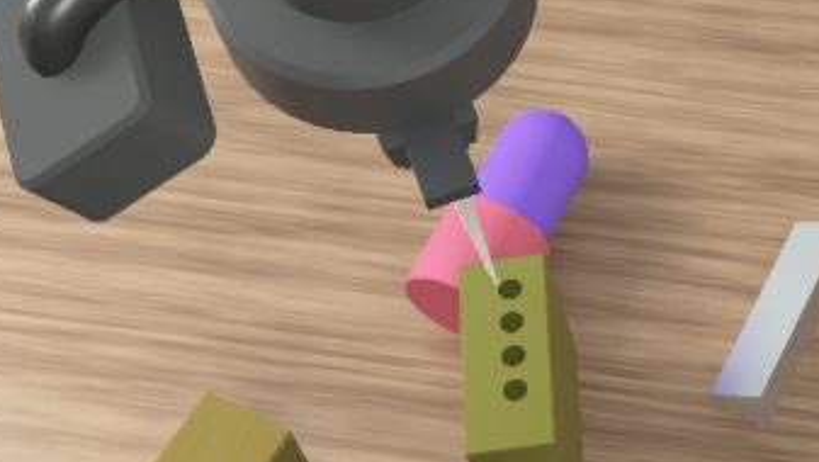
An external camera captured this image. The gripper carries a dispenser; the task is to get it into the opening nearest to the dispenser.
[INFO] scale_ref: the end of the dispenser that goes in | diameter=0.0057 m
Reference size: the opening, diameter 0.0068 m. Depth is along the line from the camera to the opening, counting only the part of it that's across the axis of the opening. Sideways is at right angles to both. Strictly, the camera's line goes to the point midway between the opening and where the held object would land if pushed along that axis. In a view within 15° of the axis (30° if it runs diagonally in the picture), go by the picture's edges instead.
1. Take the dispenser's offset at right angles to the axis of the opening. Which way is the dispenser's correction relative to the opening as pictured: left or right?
Right
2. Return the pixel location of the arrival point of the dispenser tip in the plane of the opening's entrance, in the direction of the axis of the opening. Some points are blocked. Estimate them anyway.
(500, 294)
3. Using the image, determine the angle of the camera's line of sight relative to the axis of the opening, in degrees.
33
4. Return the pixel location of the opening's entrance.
(510, 289)
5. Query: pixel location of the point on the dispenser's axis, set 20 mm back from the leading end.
(475, 233)
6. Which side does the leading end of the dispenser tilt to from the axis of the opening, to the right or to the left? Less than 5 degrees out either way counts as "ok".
ok
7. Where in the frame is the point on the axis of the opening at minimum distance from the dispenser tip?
(506, 278)
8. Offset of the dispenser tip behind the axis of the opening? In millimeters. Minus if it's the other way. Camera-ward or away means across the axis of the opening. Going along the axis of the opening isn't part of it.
-0.6
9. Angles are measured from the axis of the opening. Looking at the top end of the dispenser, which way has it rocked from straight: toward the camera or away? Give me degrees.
Away from the camera, 15°
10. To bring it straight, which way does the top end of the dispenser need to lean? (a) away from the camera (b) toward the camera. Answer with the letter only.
b
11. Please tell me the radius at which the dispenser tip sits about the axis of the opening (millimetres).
3.0
